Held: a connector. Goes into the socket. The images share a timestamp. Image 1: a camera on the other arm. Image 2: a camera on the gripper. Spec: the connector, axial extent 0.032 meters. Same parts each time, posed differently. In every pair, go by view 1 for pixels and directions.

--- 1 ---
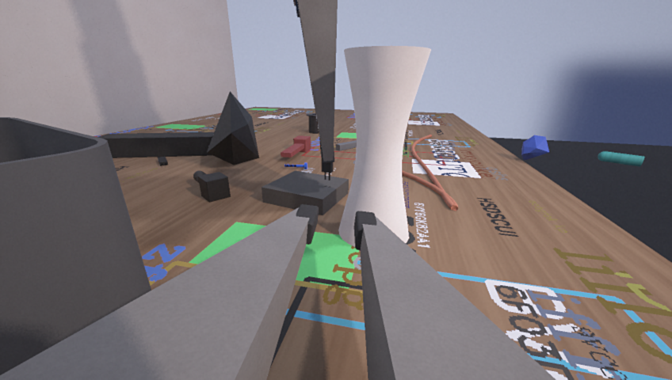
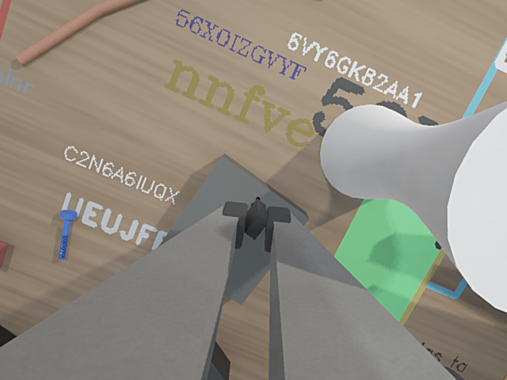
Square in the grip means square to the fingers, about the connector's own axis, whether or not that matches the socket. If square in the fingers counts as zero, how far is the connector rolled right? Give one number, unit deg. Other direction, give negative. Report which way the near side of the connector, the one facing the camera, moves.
-30
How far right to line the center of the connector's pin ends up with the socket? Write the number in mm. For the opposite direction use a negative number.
0.1
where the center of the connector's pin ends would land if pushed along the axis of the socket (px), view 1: (327, 186)

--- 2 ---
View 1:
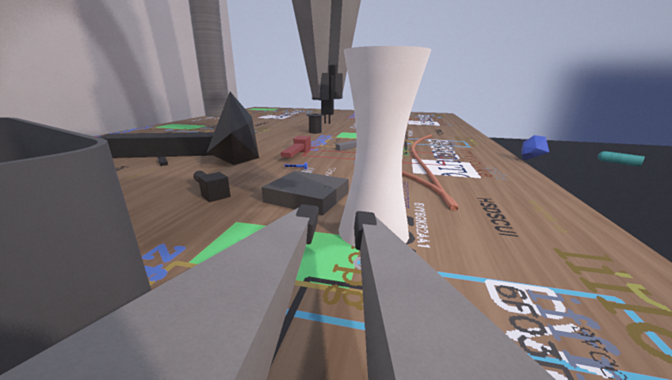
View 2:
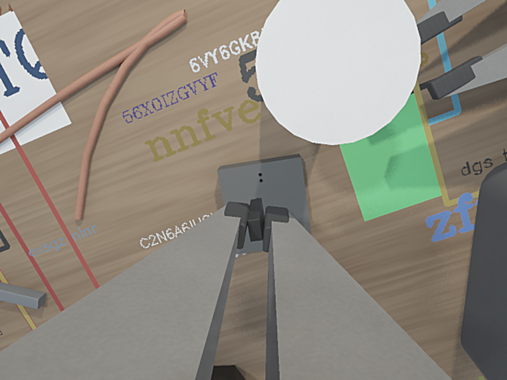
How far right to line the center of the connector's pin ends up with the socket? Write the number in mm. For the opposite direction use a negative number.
0.1
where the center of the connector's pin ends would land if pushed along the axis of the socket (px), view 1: (327, 186)

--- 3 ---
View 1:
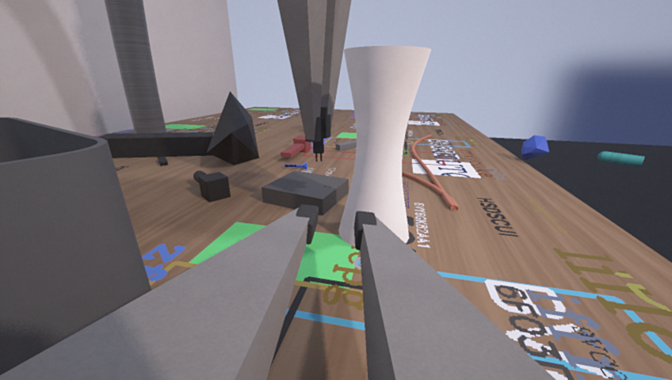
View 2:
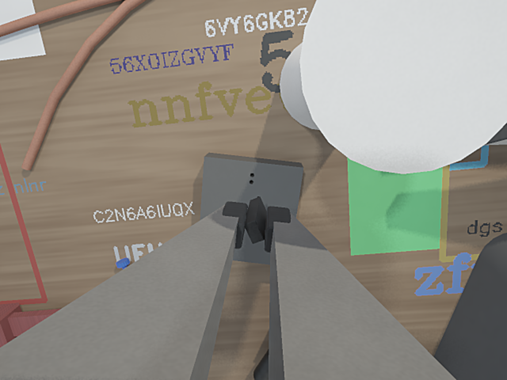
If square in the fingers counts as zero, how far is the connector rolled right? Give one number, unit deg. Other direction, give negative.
29
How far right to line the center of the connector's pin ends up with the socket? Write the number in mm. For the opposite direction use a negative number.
6.4
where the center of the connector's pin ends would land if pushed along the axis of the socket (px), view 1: (319, 187)

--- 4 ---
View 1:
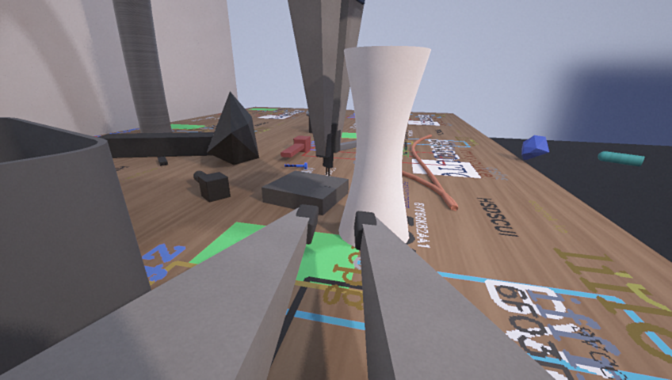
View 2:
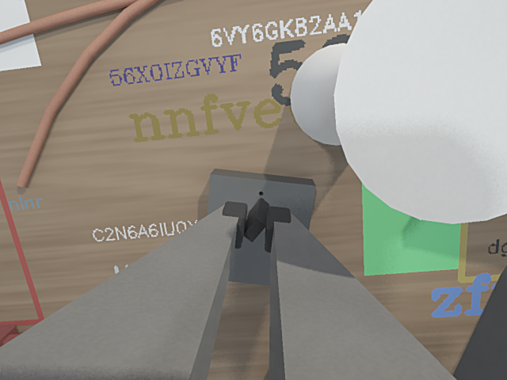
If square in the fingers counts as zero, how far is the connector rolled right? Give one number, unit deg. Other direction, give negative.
-31
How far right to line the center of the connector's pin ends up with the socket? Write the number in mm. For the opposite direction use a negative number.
-0.2
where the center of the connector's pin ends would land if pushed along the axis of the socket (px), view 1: (327, 186)

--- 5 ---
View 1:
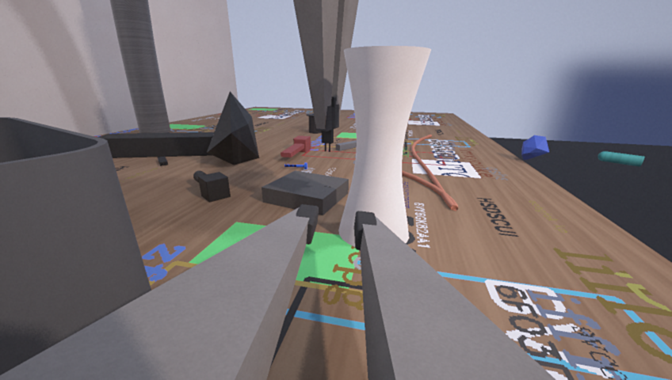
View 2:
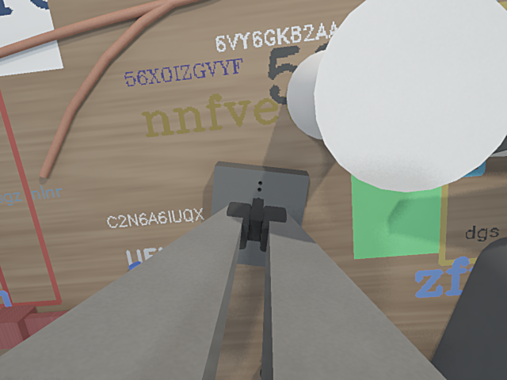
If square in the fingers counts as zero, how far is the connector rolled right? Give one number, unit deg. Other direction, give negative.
0
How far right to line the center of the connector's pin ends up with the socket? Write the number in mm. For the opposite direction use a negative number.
0.0
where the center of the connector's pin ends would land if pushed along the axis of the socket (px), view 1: (327, 186)

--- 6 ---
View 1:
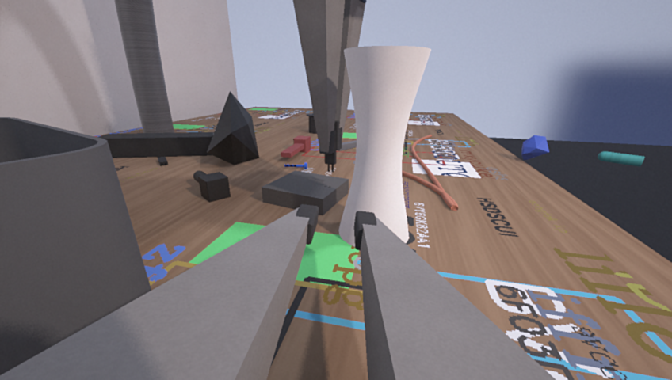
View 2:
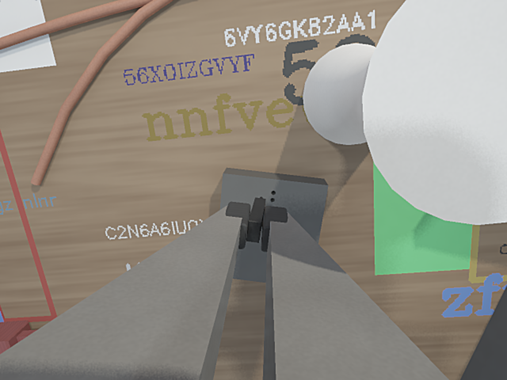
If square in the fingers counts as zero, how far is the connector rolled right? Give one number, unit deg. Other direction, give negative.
0
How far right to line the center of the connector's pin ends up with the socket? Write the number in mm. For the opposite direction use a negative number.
-2.5
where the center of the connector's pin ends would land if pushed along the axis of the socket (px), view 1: (330, 184)
